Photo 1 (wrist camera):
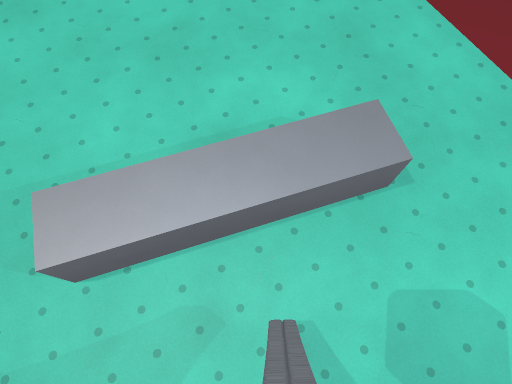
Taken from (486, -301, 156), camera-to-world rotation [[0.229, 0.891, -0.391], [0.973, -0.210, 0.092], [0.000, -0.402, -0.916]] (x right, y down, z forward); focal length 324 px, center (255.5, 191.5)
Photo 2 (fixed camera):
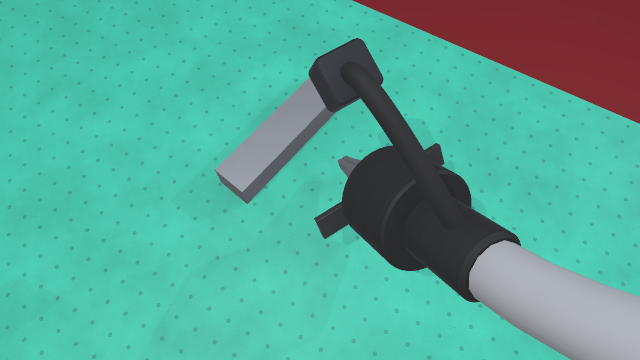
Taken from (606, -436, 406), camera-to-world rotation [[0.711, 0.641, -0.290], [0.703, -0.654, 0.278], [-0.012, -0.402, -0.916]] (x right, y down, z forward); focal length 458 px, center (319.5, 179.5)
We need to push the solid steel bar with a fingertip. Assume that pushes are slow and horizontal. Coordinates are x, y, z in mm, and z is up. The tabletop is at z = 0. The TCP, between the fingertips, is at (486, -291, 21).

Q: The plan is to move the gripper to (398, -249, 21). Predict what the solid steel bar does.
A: It slides, and turns counterclockwise by about 25° (seen from above).

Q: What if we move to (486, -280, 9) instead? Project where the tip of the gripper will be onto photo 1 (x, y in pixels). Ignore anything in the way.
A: (303, 321)
